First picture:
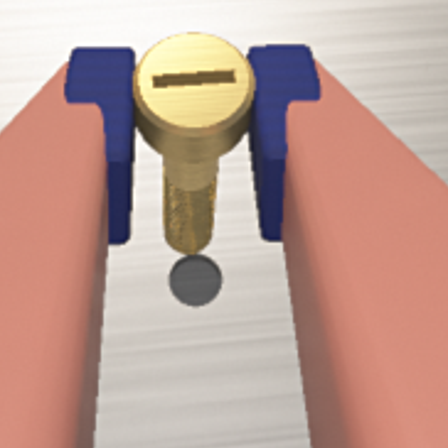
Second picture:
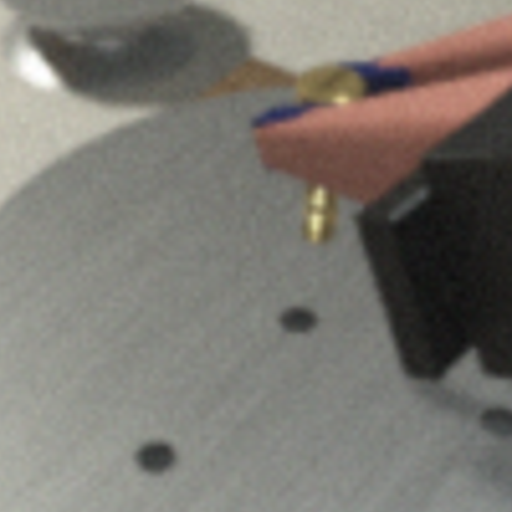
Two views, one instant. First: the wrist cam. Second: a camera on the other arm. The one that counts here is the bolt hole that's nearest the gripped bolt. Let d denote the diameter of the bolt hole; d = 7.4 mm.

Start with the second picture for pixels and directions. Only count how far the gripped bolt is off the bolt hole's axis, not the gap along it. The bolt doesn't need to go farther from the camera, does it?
Yes, it does.
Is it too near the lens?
Yes
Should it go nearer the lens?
No
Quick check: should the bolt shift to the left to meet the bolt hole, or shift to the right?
It should shift to the left.
